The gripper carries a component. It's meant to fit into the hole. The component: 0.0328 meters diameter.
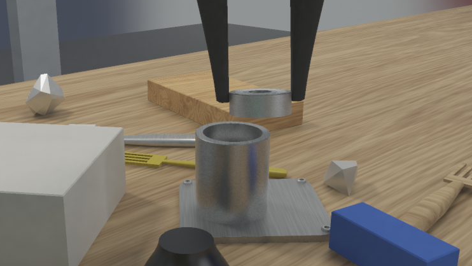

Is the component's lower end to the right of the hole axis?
yes
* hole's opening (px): (232, 132)
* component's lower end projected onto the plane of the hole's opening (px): (259, 136)
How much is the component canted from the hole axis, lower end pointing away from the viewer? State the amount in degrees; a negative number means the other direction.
-8
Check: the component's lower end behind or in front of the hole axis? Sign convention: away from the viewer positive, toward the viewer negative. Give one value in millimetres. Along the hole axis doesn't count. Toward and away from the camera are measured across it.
-6
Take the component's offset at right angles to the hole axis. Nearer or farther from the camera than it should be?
nearer
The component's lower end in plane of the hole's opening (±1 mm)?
no
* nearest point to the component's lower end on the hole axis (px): (233, 109)
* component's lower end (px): (260, 113)
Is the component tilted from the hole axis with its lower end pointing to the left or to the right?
right
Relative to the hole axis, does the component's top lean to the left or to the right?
left
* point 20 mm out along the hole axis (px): (233, 96)
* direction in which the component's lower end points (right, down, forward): [0.03, 0.98, 0.18]
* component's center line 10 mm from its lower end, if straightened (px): (260, 95)
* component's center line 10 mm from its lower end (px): (260, 94)
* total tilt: 8 deg
